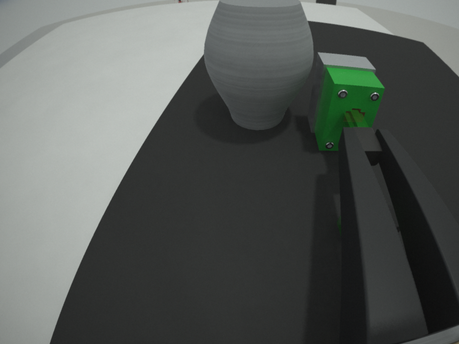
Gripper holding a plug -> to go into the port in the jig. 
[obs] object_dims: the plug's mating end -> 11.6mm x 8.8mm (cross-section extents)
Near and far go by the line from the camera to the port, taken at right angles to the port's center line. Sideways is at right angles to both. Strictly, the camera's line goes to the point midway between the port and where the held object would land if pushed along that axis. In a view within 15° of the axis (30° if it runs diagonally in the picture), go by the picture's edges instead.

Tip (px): [351, 117]
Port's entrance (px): [354, 116]
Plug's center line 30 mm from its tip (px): [367, 154]
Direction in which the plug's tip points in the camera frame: [-0.01, -0.72, 0.70]
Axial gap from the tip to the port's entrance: 0.4 mm
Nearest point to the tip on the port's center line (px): [354, 117]
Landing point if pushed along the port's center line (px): [351, 116]

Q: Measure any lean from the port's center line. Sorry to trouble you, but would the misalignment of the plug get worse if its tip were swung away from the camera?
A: No

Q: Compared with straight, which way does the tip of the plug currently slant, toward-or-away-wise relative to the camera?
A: Toward the camera

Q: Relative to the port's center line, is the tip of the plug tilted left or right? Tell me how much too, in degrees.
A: 0 deg
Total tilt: 3 deg
